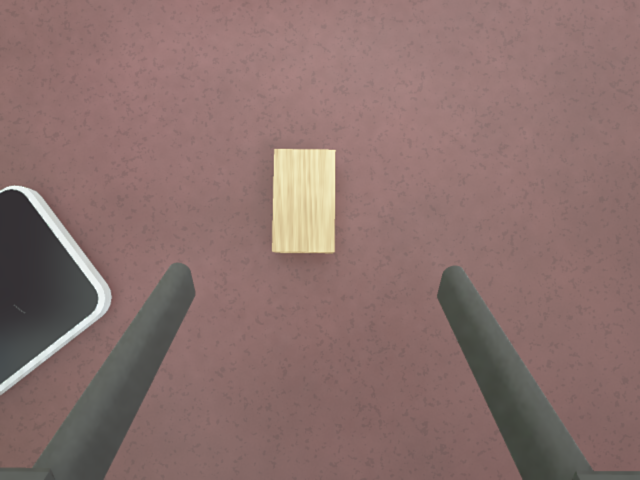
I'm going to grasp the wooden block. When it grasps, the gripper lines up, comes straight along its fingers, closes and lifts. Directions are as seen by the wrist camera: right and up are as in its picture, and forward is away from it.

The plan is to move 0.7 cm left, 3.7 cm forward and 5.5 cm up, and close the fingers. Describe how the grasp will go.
The fingers miss it, and close on air.
